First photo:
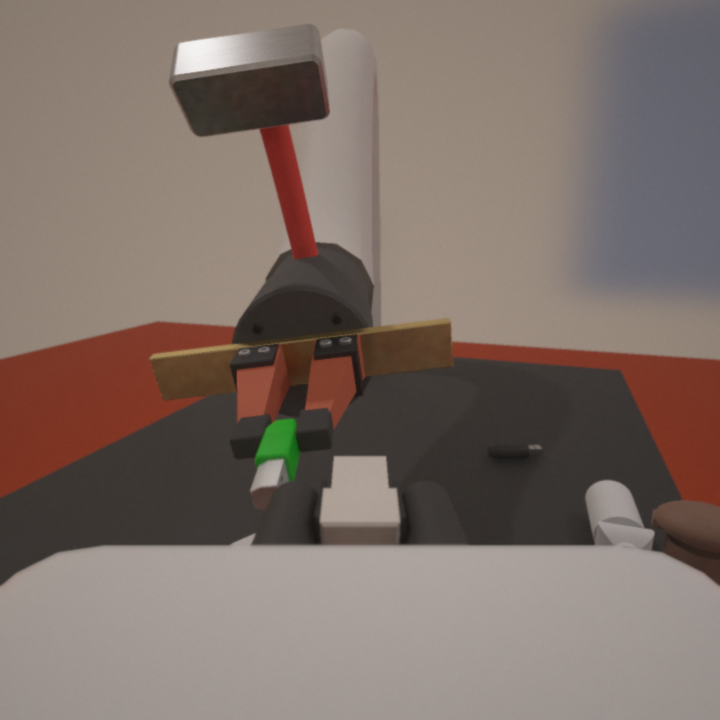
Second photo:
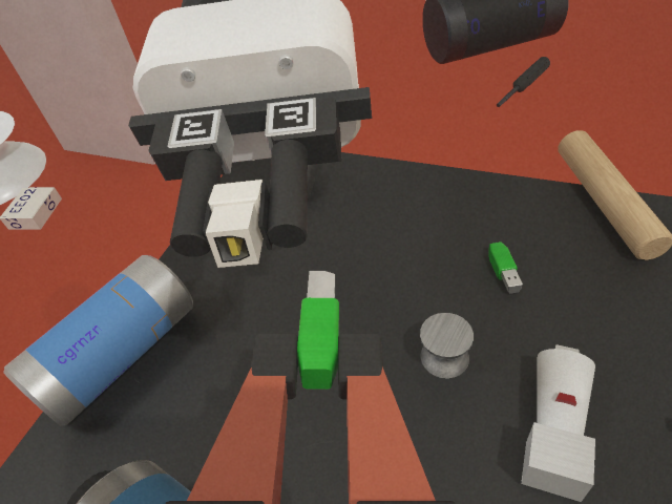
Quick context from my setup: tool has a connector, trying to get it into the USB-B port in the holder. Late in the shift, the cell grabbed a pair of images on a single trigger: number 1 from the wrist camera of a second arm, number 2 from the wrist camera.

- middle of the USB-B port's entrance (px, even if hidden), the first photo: (360, 478)
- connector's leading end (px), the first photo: (265, 499)
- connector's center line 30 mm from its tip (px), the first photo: (284, 437)
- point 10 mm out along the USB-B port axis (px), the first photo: (360, 454)
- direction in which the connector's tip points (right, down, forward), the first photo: [-0.02, 0.39, -0.92]
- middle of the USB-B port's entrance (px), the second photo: (232, 248)
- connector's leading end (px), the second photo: (322, 280)
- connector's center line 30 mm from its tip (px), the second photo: (317, 364)
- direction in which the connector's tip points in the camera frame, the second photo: [0.02, -0.64, 0.77]
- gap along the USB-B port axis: 5 mm
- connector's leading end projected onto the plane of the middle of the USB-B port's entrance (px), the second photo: (322, 268)
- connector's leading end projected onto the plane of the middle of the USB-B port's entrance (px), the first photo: (261, 513)
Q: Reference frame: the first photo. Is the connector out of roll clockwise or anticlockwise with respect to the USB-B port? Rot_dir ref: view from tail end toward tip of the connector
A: clockwise
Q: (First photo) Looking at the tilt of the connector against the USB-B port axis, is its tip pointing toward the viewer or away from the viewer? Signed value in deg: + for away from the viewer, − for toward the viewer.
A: 0
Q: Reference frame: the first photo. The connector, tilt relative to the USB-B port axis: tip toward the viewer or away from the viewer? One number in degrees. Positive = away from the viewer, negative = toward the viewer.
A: 0
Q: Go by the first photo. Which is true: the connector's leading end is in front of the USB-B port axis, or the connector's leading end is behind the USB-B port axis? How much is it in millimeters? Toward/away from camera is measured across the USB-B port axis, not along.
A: behind, 14 mm
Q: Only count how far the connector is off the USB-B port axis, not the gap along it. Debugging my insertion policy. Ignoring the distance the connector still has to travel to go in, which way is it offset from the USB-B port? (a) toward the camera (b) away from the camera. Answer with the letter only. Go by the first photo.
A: b
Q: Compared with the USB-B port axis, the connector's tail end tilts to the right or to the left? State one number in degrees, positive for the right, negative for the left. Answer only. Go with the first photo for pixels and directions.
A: 1
